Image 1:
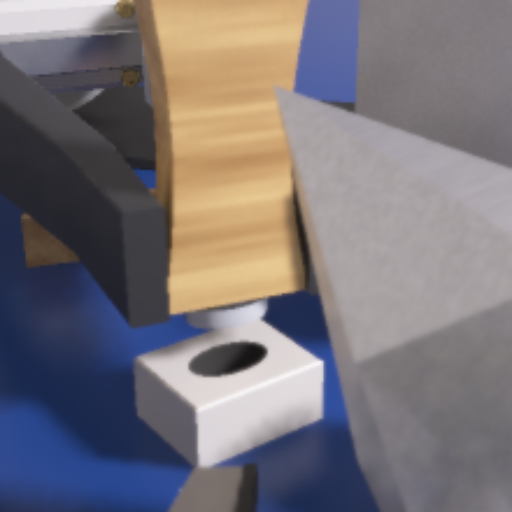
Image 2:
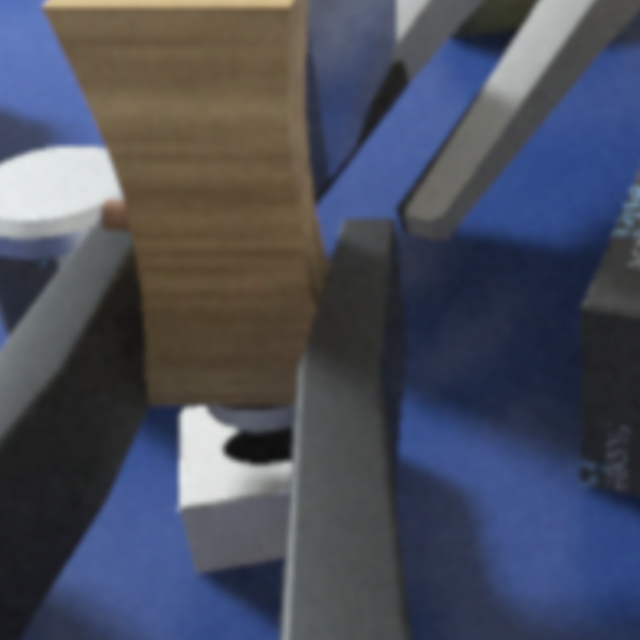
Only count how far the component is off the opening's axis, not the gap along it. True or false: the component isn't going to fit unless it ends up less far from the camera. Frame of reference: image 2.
False
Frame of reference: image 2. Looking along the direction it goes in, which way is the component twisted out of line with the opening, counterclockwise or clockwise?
It's twisted 13.7° clockwise out of line.
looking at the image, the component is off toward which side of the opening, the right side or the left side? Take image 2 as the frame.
the left side
